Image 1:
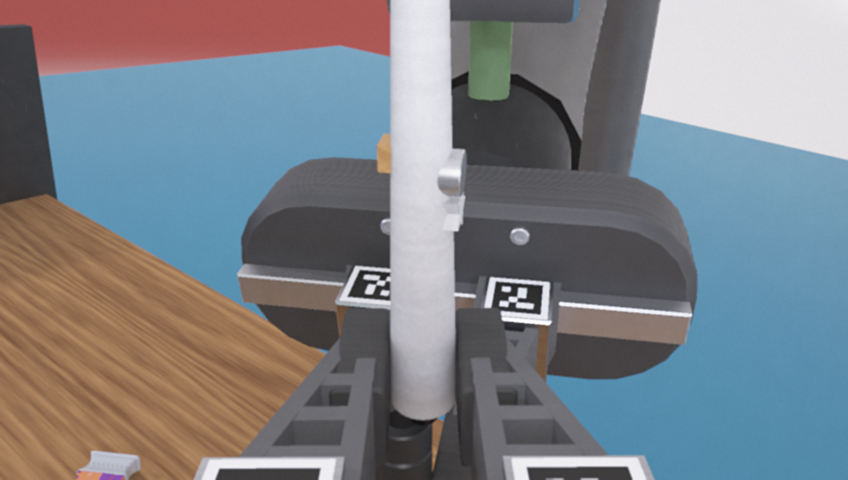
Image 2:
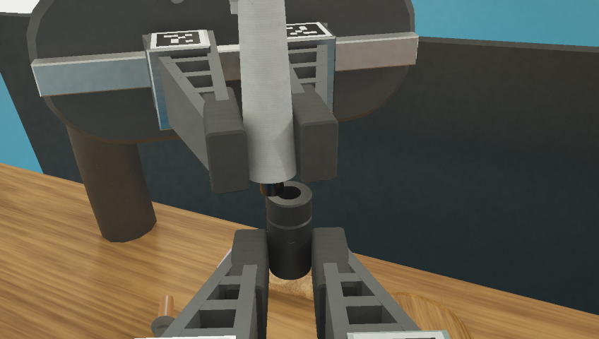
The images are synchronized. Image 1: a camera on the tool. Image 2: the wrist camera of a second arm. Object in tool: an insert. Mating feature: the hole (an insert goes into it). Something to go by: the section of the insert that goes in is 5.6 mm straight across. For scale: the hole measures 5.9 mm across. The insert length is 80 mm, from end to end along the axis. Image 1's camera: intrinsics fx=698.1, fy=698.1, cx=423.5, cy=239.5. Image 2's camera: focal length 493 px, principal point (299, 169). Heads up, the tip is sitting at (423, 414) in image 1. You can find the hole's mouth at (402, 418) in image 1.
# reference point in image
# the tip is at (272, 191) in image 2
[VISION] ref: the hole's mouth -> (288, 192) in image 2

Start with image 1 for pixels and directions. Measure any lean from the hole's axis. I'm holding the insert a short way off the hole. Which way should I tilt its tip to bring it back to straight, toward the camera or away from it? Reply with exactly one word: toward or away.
toward

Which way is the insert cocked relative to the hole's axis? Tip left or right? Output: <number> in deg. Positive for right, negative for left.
0

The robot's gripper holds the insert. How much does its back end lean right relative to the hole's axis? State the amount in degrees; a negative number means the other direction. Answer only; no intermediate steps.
0

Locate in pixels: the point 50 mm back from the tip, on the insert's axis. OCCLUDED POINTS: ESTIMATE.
(421, 172)

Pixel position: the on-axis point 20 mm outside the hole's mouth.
(400, 325)

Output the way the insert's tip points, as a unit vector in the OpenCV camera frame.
[0.01, 0.85, 0.53]

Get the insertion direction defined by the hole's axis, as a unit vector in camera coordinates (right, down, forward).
[0.00, 0.91, 0.41]

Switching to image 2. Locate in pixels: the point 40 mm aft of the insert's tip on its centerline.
(261, 17)

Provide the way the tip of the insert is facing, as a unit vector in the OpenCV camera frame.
[0.03, 0.92, 0.40]

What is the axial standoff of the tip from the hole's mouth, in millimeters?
0.9 mm

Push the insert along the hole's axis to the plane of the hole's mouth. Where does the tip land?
(272, 194)

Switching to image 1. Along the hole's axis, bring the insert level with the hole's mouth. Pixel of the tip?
(423, 418)
